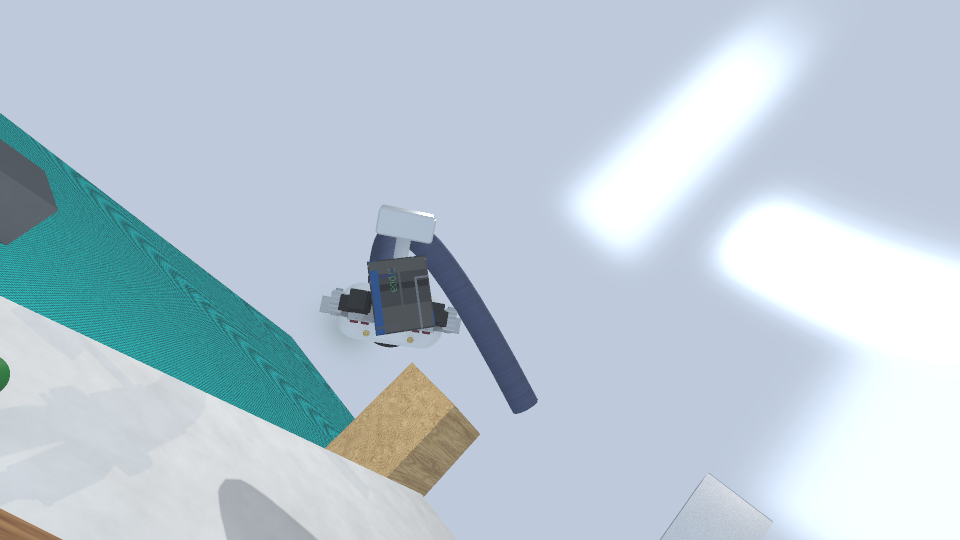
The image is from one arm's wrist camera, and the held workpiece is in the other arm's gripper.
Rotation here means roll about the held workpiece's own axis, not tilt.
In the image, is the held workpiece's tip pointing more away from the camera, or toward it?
Toward
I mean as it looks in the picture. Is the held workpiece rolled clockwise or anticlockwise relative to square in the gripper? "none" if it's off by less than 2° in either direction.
Anticlockwise
